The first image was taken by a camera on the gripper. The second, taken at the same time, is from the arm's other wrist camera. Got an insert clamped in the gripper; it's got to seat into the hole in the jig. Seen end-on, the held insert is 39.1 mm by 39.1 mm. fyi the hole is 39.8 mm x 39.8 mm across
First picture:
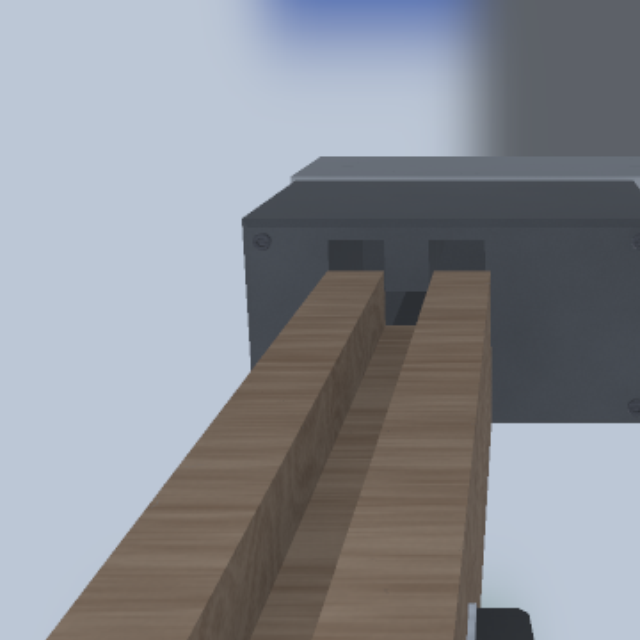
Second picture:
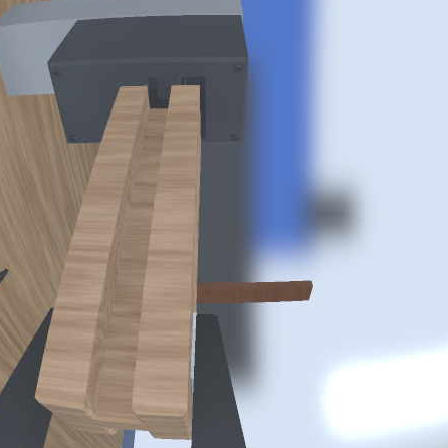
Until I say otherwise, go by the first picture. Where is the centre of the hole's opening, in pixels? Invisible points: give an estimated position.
[408, 315]
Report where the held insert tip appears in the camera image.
[411, 347]
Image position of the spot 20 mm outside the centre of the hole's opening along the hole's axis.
[398, 340]
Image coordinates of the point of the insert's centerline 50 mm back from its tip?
[383, 433]
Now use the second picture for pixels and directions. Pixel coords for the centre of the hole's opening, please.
[169, 108]
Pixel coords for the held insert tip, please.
[162, 117]
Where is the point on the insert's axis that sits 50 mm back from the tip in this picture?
[151, 186]
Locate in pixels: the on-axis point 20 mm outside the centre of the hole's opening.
[166, 130]
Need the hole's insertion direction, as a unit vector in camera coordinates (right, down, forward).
[0.00, -0.66, 0.75]
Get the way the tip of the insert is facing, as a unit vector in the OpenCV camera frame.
[0.00, -0.66, 0.75]
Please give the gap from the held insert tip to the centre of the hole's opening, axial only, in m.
0.014 m
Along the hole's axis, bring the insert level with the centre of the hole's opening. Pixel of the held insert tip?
[164, 102]
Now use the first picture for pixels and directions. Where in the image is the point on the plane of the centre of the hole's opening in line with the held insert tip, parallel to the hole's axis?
[416, 330]
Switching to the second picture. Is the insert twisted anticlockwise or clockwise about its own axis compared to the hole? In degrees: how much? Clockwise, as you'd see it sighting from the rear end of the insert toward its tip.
0°
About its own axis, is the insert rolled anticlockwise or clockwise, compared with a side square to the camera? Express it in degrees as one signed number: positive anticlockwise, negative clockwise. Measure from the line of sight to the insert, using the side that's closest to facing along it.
12
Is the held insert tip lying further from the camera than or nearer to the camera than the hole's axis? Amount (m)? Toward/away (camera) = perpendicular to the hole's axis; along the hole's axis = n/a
nearer, 0.004 m
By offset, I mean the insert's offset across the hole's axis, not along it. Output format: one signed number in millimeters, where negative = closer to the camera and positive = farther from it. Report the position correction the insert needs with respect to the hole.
4
